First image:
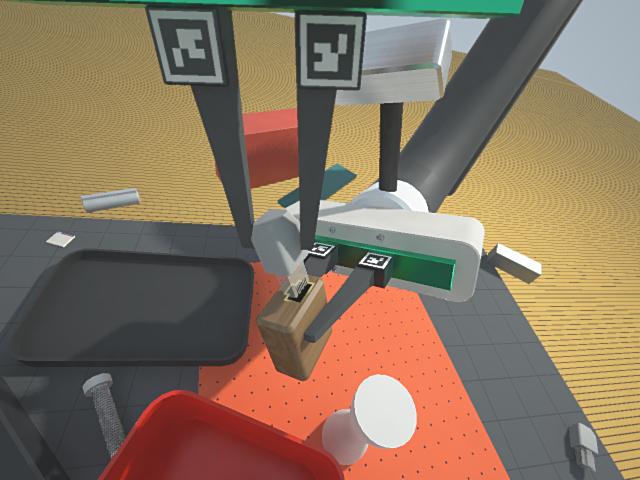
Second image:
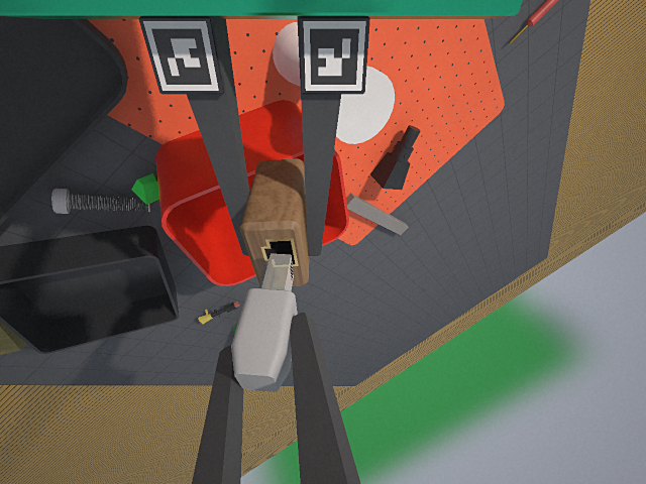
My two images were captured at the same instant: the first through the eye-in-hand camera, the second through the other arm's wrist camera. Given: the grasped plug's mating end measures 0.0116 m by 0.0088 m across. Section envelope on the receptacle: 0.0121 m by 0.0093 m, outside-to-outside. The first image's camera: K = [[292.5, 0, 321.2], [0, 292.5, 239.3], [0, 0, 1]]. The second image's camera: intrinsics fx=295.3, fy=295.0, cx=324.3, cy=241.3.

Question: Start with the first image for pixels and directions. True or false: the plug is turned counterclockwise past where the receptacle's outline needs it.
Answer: False
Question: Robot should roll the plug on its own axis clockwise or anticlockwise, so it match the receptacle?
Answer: anticlockwise
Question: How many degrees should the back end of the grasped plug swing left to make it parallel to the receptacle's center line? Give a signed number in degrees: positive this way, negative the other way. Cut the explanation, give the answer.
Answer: -4.3
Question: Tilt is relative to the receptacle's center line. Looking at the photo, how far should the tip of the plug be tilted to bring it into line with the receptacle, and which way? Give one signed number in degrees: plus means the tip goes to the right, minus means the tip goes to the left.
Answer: -4.3°
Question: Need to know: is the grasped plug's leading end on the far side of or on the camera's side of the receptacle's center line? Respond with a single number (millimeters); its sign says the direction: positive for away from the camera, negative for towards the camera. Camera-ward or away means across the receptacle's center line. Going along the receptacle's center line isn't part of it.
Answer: -1
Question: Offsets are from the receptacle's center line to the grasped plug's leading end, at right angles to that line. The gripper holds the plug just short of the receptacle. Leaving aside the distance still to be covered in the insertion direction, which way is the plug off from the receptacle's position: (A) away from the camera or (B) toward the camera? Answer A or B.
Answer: B
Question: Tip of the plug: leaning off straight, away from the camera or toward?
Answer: Toward
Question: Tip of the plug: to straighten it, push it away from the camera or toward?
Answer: Away
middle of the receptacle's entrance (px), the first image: (299, 291)
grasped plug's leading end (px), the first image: (296, 287)
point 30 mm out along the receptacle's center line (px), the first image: (286, 238)
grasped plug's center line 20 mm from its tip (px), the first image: (283, 253)
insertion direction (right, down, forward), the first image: [0.14, 0.81, 0.57]
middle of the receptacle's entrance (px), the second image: (282, 253)
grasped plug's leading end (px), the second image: (282, 264)
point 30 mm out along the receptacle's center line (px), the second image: (272, 336)
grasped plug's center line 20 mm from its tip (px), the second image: (271, 319)
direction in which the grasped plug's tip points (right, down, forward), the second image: [0.07, -0.73, 0.68]
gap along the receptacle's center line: 4 mm
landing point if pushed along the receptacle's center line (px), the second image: (283, 256)
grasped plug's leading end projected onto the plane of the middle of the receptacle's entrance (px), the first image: (298, 294)
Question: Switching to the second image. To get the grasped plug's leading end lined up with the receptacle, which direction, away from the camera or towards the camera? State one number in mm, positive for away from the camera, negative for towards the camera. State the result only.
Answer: -1
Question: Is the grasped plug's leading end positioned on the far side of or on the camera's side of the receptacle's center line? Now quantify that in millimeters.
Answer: 1 mm to the far side
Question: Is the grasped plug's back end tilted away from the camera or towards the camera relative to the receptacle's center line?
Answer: away
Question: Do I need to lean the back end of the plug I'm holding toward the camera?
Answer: Yes.
